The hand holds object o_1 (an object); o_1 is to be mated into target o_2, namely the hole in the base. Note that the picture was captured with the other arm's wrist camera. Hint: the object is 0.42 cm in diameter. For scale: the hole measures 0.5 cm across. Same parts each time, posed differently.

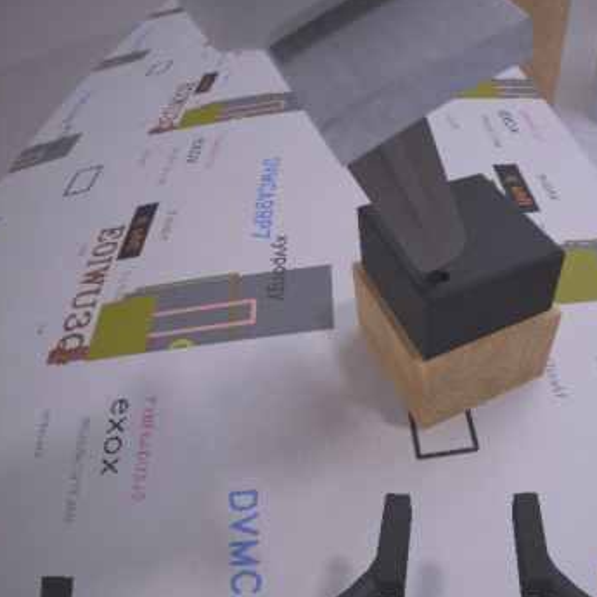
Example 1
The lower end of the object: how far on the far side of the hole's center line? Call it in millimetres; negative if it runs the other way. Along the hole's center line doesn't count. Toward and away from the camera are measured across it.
-2.3
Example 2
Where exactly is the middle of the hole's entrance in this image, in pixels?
[442, 276]
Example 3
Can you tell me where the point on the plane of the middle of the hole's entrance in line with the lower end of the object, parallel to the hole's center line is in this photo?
[433, 280]

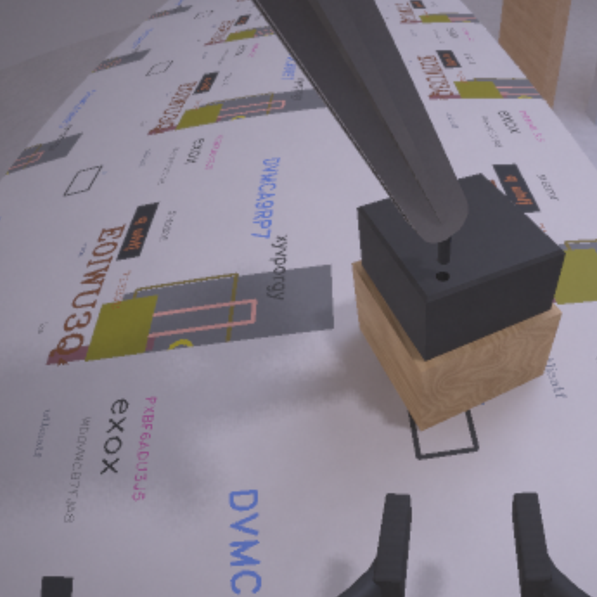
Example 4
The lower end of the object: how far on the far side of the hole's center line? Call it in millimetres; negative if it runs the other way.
0.0
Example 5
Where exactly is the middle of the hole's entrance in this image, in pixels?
[442, 276]
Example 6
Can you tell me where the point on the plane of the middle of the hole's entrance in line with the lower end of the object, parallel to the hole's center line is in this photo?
[442, 276]

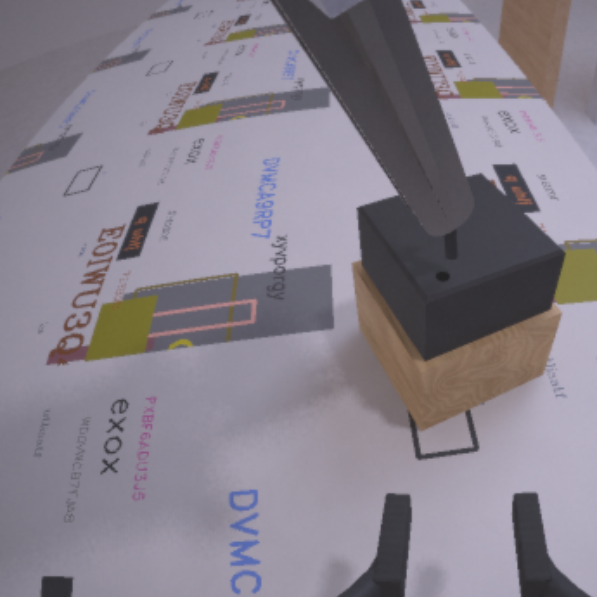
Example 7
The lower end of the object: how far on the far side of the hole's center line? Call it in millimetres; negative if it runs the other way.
+1.7
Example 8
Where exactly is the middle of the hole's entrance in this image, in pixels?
[442, 276]
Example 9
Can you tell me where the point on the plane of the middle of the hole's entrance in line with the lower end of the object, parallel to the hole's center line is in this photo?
[450, 273]

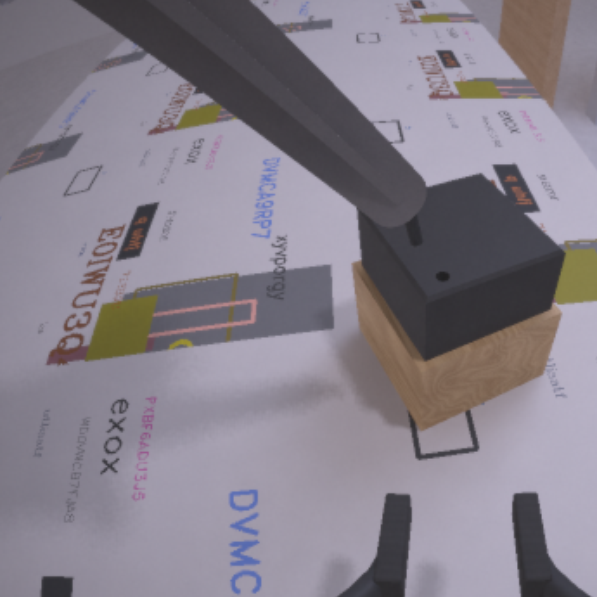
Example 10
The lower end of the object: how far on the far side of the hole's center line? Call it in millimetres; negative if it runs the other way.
-5.1
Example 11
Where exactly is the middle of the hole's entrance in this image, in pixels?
[442, 276]
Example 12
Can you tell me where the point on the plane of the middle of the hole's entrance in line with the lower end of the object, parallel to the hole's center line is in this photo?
[416, 286]

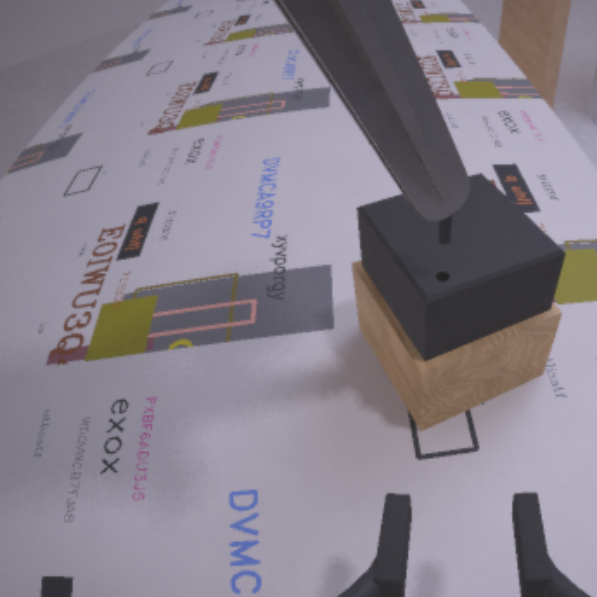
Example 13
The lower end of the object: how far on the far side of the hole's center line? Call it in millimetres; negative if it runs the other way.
+0.2
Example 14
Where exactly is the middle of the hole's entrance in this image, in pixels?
[442, 276]
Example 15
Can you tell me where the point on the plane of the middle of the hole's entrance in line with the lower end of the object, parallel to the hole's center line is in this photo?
[442, 276]

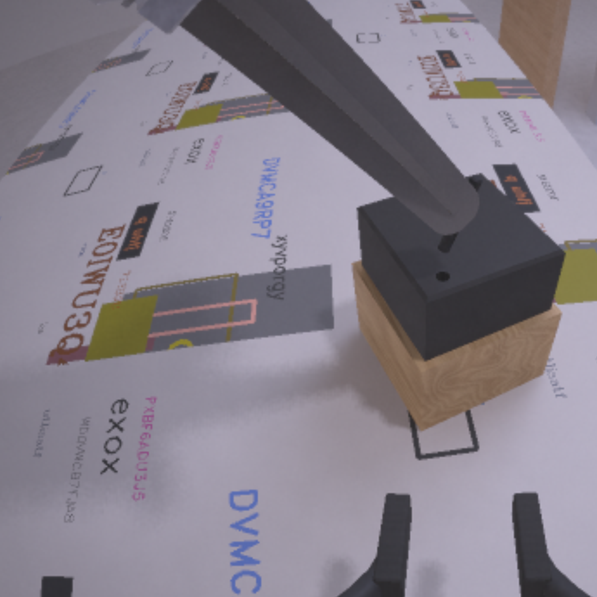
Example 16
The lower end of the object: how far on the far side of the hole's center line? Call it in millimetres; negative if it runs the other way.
+4.0
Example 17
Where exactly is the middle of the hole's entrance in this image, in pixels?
[442, 276]
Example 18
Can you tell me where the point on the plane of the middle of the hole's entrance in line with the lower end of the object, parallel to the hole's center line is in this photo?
[442, 268]

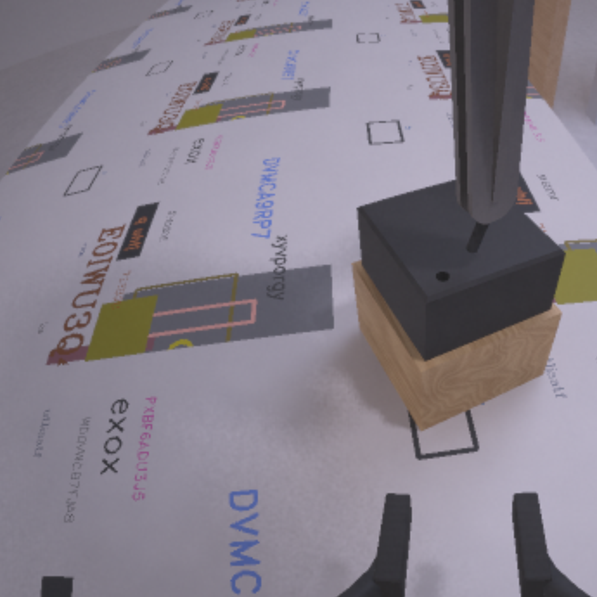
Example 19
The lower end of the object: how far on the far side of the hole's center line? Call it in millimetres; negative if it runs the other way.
+6.4
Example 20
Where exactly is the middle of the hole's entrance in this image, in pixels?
[442, 276]
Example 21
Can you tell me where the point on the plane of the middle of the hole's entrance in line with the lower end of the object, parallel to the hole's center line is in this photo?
[469, 265]

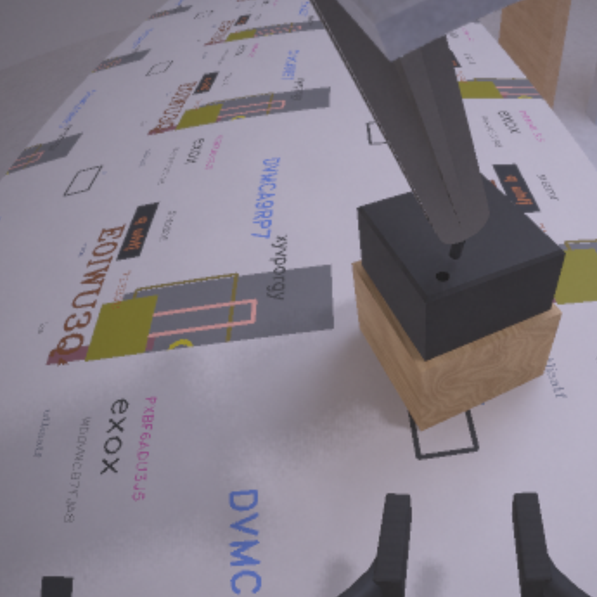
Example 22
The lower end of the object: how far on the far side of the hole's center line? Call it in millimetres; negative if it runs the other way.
+6.5
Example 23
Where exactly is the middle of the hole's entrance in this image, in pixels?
[442, 276]
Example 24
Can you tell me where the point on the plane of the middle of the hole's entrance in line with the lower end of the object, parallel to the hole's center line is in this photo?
[453, 264]
